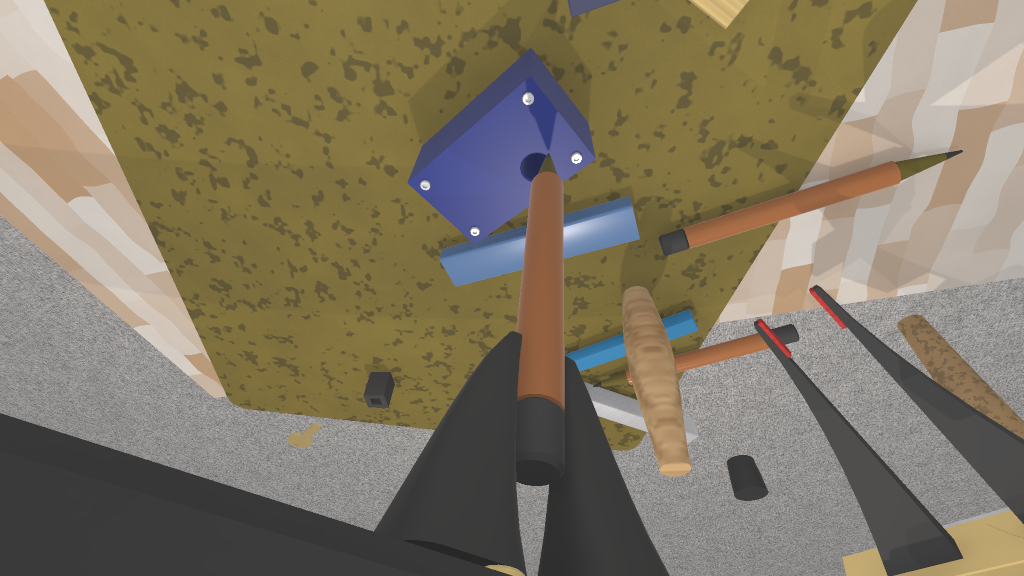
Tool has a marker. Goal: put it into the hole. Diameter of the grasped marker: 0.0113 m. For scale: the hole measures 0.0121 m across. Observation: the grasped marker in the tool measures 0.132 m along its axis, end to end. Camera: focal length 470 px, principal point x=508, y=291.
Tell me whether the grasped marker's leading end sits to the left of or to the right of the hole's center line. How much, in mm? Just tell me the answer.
Right, 4.8 mm

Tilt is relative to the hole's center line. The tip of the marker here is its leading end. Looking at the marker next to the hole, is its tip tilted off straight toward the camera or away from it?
Its tip is tilted off away from the camera.

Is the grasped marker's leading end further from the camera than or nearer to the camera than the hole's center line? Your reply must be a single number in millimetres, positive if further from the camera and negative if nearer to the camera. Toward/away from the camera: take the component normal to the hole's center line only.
-6.6

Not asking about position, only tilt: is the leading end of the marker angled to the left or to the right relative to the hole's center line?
Right

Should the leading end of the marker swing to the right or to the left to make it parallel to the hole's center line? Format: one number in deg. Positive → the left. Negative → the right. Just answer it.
2.3
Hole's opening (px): x=536, y=167
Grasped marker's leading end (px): x=548, y=154
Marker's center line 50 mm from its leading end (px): x=545, y=223
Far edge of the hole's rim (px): x=537, y=181
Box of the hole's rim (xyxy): [521, 154, 551, 181]
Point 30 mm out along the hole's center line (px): x=536, y=208
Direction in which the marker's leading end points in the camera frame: [0.08, -0.65, 0.75]
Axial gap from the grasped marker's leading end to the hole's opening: 2.1 mm
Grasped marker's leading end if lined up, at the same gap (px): x=536, y=170
